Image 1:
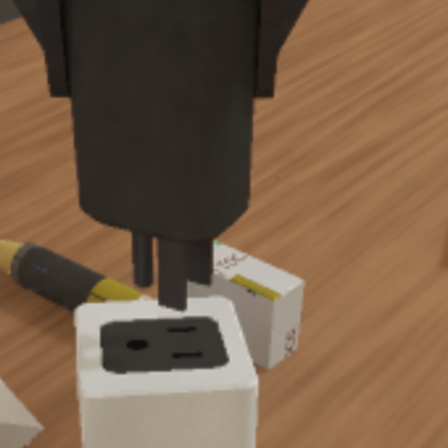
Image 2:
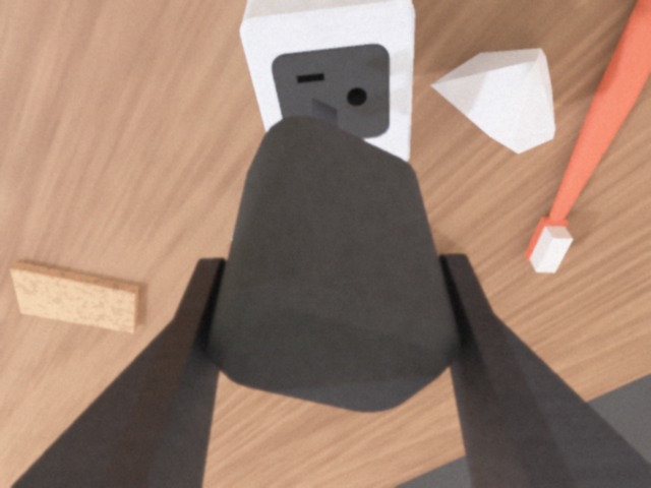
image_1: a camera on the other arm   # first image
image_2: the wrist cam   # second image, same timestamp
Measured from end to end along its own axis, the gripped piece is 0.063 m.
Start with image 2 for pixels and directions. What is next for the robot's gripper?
Swing the gripped piece's rear end 5 degrees away from the camera, pivoting on its tip. Turn it 34 degrees counterclockwise, as seen from its rear end. Shift the gripped piece 1 mm right and 3 mm toward the camera. Then guide it straight in.
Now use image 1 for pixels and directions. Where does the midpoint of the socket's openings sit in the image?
(162, 343)
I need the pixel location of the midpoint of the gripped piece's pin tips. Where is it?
(166, 290)
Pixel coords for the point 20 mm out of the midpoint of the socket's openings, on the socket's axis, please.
(160, 261)
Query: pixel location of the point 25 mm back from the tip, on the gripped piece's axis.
(164, 183)
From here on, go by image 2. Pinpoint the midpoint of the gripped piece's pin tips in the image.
(330, 136)
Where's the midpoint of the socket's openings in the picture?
(334, 99)
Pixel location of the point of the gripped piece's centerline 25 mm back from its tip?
(331, 200)
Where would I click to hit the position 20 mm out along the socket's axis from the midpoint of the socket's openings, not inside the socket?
(336, 146)
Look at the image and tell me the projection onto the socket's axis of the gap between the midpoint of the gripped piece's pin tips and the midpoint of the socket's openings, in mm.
12
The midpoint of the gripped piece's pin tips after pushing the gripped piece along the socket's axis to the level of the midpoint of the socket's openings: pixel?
(329, 109)
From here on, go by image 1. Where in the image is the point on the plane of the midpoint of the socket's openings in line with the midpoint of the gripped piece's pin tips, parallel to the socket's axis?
(167, 337)
